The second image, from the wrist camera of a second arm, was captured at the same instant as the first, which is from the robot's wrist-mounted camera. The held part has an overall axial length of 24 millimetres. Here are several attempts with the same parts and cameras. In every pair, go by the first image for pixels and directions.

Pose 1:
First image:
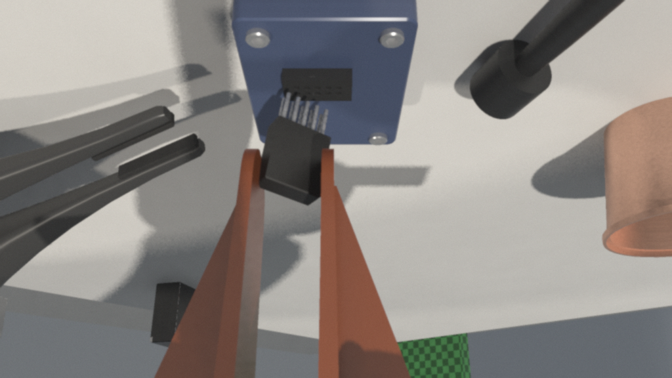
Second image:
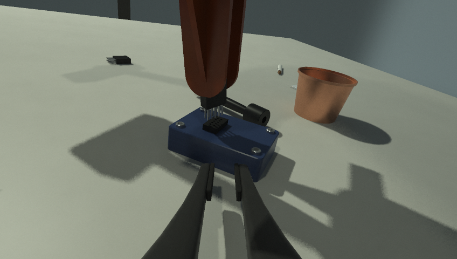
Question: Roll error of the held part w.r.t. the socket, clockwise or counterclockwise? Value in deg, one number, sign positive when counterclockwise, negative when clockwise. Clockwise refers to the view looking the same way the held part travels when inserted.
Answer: -29
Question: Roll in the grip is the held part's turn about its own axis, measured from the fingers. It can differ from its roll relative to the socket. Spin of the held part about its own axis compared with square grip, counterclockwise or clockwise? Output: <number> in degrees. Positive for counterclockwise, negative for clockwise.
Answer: -29
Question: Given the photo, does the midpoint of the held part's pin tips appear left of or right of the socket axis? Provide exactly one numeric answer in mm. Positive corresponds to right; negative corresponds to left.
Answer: -3
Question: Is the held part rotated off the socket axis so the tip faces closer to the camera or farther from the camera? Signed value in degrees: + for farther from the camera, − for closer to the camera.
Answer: 4
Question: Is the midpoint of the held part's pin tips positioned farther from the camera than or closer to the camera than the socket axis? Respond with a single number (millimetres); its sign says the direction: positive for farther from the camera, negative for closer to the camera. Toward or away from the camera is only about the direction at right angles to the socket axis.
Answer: -1
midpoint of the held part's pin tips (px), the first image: (305, 104)
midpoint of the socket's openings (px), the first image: (317, 91)
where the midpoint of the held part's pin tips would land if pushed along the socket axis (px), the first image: (305, 89)

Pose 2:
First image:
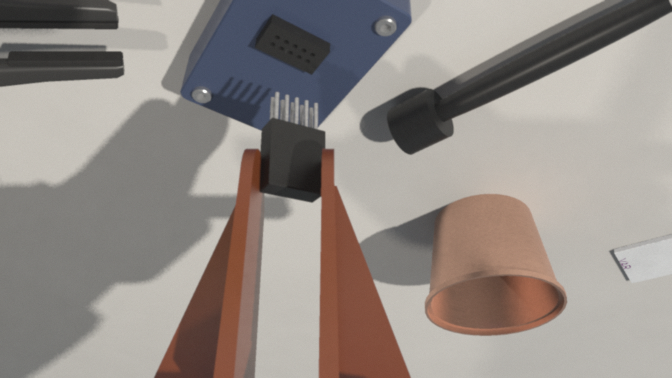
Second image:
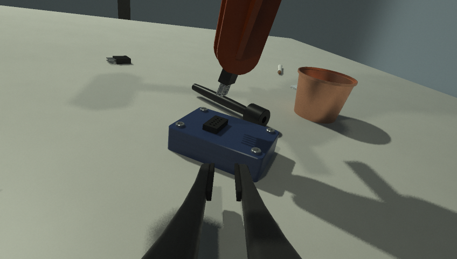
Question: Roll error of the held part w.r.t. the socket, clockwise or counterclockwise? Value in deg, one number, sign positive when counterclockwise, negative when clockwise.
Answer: 3
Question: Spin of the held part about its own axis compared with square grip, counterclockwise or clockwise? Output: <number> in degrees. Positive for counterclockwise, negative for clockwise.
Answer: -29
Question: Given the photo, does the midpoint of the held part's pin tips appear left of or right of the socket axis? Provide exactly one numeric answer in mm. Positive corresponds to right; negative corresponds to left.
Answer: 2
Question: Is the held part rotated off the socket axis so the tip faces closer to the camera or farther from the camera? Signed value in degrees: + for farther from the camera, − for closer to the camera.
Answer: -14
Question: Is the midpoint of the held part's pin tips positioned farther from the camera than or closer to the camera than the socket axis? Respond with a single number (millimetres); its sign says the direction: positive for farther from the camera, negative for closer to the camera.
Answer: 1
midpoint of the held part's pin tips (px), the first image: (294, 101)
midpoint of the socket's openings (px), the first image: (292, 50)
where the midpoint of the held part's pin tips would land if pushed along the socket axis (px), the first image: (299, 54)

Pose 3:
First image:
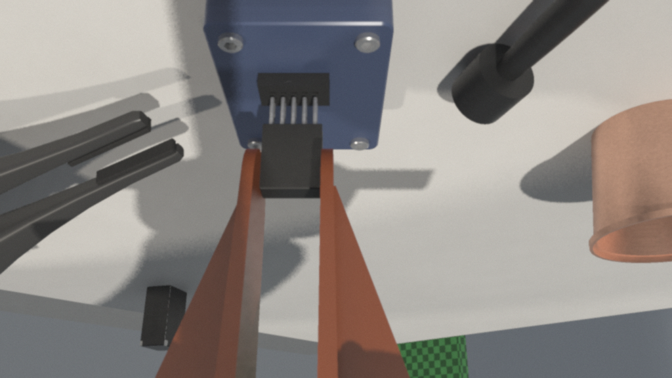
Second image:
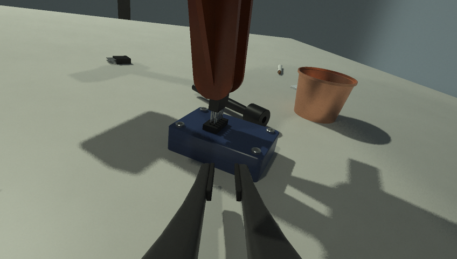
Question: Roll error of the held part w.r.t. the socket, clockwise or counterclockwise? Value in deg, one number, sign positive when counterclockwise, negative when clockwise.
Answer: 0
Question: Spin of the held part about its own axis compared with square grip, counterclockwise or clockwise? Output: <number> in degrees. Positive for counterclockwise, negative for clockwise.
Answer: 0
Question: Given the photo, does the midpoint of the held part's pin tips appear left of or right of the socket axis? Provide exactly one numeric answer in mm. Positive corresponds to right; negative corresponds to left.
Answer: 0
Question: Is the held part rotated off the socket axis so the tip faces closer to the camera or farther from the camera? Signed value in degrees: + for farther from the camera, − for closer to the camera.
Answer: 0
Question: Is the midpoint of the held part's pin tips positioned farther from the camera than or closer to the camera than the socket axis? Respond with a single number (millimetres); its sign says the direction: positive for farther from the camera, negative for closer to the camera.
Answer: 0
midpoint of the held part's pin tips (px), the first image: (294, 101)
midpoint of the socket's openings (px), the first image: (294, 96)
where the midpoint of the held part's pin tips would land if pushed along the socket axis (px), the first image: (294, 96)

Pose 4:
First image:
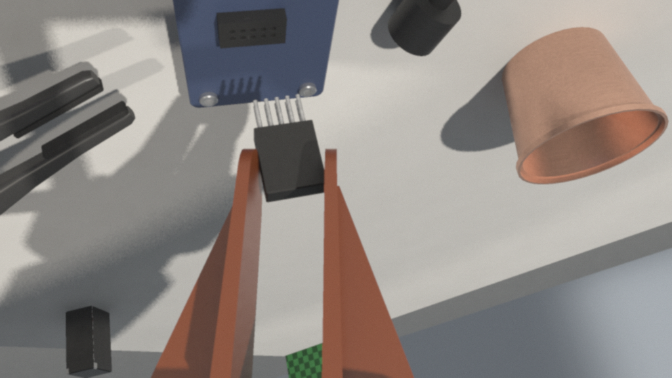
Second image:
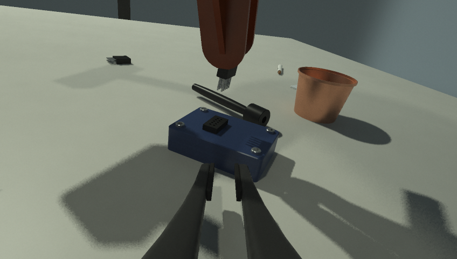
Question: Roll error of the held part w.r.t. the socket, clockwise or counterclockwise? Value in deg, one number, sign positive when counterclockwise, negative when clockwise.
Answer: 1
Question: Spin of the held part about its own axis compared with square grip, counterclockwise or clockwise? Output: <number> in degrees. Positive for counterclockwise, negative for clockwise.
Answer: -7
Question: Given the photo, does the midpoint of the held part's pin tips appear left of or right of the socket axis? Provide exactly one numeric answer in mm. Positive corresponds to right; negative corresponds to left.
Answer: 3
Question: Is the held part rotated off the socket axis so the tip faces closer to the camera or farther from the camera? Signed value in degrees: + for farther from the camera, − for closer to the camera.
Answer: -5
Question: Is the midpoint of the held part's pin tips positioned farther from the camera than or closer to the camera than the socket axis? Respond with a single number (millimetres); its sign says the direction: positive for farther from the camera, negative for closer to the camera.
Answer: 1
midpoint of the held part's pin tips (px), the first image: (276, 100)
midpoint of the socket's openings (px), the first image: (253, 34)
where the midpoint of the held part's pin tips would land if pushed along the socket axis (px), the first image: (263, 34)

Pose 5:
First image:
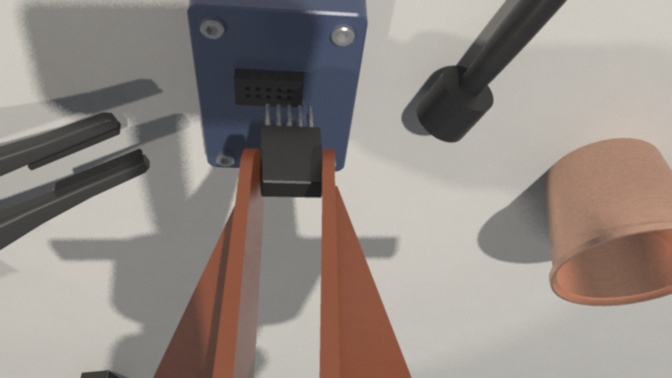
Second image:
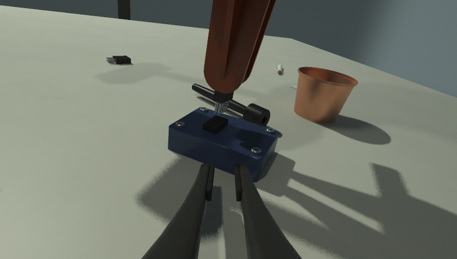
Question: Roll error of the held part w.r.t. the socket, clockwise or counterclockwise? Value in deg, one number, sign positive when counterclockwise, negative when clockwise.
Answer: -4
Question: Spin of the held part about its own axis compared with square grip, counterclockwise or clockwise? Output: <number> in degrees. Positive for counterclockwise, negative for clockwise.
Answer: -10
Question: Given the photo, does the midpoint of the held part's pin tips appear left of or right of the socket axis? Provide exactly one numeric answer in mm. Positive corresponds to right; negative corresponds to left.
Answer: 5
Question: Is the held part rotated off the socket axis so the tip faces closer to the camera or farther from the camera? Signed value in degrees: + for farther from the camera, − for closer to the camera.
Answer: 0
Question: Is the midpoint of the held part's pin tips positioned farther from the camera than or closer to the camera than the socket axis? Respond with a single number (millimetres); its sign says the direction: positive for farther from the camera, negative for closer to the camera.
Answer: 0
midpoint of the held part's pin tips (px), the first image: (288, 109)
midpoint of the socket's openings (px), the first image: (268, 93)
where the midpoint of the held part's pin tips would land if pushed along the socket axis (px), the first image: (288, 95)

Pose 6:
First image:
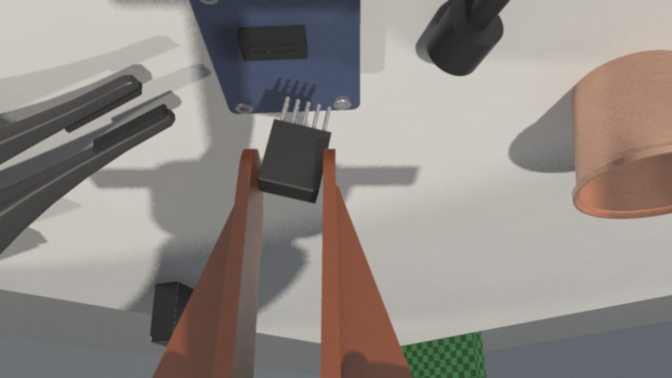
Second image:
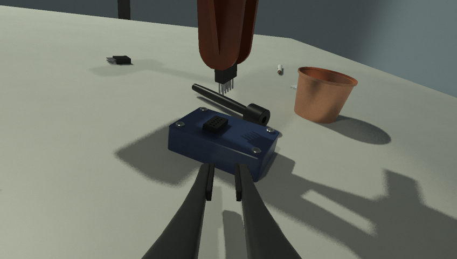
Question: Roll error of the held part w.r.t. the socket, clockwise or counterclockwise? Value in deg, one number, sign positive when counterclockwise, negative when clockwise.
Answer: -11
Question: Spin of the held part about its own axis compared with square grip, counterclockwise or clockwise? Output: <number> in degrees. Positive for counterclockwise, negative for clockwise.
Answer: -9
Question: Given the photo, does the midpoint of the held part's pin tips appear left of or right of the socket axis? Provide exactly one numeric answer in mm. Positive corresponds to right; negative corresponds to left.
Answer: 9
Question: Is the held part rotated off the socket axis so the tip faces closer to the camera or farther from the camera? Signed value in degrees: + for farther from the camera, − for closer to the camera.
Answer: 3
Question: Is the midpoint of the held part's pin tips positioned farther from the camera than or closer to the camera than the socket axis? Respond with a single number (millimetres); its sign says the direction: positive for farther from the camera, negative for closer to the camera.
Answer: -1
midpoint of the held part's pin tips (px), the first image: (307, 105)
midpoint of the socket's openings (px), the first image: (273, 48)
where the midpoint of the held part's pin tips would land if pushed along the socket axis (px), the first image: (307, 47)
